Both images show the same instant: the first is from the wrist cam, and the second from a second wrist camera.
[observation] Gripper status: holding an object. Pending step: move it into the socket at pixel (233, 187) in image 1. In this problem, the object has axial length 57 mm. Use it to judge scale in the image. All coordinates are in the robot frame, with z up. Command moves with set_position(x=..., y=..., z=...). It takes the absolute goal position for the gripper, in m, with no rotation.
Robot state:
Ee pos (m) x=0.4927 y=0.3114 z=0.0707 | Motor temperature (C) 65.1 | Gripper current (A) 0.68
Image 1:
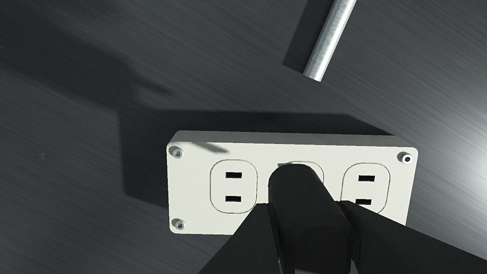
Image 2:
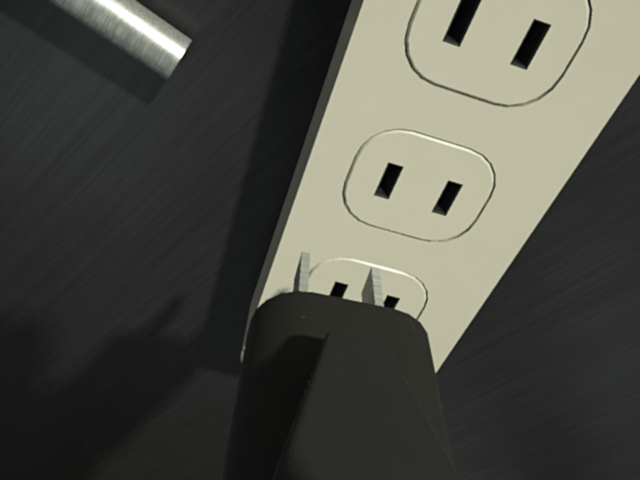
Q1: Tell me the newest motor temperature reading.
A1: 65.1 C

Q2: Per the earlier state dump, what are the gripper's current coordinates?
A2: x=0.4927 y=0.3114 z=0.0707
